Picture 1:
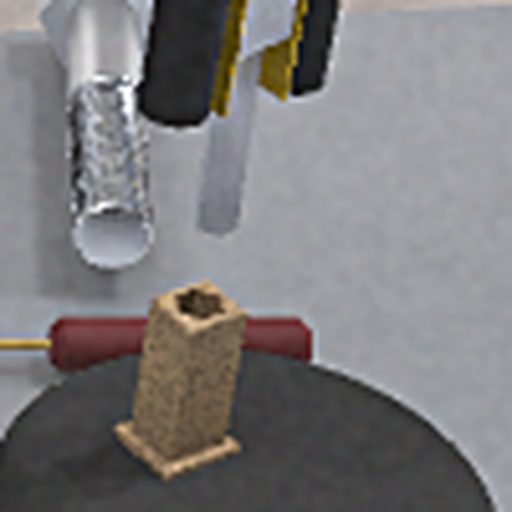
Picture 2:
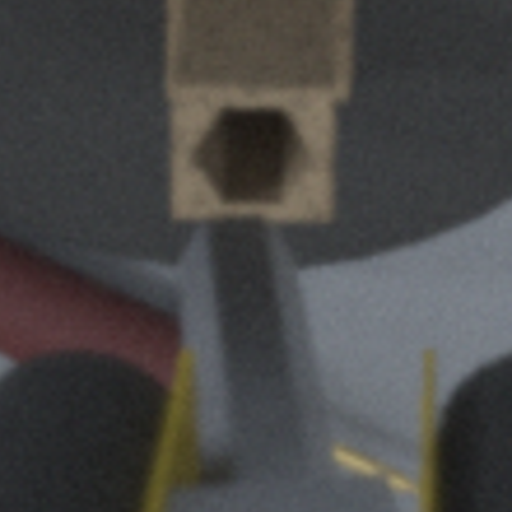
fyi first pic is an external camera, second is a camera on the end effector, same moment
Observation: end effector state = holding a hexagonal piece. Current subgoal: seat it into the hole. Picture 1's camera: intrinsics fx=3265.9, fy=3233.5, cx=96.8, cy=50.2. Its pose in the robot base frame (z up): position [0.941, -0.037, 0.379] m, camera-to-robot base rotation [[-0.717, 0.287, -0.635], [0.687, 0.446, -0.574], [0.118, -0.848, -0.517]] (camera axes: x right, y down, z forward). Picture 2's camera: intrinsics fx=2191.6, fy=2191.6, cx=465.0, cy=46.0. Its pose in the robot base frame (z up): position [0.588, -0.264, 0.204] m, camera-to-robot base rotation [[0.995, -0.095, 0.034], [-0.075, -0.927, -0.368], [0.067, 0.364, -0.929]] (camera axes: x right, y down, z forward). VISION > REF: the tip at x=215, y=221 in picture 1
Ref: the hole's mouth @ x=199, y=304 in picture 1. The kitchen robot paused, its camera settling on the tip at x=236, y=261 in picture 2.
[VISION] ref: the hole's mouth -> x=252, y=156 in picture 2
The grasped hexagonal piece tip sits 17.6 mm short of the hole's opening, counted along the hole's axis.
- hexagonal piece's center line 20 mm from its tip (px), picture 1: x=227, y=131
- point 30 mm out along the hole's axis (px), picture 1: x=223, y=164
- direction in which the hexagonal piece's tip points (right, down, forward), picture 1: [-0.08, 0.80, 0.60]
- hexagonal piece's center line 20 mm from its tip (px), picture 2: x=255, y=390
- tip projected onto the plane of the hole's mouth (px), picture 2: x=243, y=159
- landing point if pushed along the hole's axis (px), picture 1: x=201, y=302
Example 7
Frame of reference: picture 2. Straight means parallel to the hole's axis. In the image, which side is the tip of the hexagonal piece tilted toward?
Left
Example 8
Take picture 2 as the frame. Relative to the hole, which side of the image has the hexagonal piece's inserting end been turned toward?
Left
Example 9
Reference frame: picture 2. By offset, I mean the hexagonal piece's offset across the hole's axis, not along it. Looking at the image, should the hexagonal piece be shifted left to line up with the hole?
No
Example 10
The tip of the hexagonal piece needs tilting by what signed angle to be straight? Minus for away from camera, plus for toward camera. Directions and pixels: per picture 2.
+4°
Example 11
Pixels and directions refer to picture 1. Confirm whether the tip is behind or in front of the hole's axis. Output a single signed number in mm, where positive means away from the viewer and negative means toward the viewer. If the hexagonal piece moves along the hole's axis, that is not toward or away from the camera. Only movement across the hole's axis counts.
1
